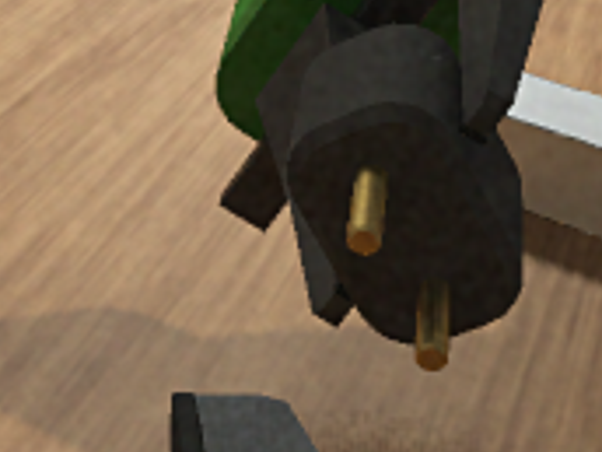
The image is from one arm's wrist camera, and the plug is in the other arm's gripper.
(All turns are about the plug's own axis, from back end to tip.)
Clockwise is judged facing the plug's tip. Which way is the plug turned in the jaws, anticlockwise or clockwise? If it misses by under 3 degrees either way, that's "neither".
Clockwise
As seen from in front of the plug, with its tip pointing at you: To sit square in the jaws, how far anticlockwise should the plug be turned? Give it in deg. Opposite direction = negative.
30.3
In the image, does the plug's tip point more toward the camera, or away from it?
Toward
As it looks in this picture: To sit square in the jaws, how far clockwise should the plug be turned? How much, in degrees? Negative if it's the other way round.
-30.3
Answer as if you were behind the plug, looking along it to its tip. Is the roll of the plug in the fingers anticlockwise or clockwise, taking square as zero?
Anticlockwise
